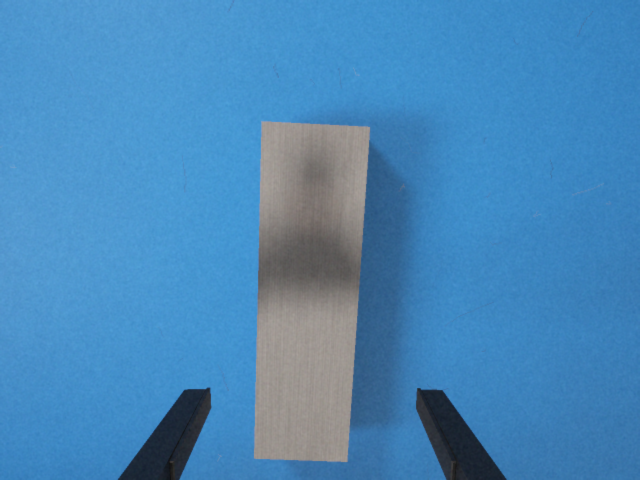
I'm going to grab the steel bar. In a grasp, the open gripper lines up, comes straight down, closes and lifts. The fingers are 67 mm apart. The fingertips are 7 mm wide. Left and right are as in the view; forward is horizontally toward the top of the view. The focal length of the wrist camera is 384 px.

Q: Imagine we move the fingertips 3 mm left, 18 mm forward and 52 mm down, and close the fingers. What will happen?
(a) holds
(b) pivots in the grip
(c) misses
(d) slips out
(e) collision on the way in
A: a

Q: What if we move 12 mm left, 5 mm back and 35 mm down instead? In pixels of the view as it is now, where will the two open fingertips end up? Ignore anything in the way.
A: [204, 359] and [364, 360]

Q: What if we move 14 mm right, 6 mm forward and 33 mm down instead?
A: [266, 337] and [430, 337]
